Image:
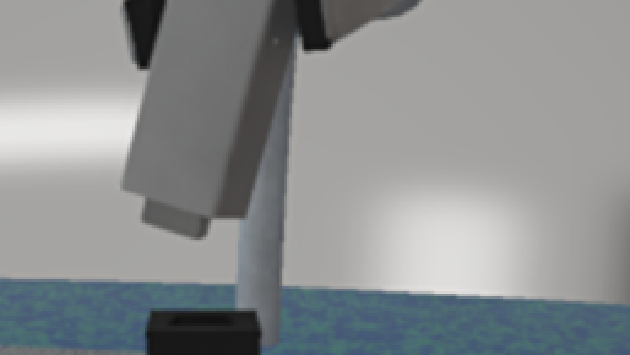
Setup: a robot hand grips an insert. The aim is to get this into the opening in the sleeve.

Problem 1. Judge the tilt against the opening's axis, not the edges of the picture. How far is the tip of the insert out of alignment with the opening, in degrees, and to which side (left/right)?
14.5 degrees, left

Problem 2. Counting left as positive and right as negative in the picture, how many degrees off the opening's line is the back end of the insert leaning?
-14.5°

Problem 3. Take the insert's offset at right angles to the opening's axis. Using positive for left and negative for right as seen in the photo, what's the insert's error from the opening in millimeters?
+5.9 mm

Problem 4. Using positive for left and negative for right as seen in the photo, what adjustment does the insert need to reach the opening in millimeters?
-5.9 mm

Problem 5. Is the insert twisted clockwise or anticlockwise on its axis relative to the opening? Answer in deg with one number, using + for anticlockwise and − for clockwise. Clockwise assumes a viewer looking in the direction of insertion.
-28.1

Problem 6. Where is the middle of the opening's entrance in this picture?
x=203, y=319

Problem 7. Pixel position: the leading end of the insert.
x=176, y=230

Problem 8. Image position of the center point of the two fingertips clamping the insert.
x=223, y=22

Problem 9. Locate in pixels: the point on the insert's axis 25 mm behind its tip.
x=205, y=118

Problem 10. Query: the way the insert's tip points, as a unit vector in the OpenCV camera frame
[-0.25, 0.92, 0.29]

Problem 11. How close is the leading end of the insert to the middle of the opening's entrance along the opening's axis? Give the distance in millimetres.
19.9 mm

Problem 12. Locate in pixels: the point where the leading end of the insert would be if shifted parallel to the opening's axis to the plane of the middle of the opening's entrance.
x=176, y=319

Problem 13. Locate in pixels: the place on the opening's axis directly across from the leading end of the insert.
x=203, y=230

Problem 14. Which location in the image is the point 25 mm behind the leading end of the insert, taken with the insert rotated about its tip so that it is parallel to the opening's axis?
x=175, y=114
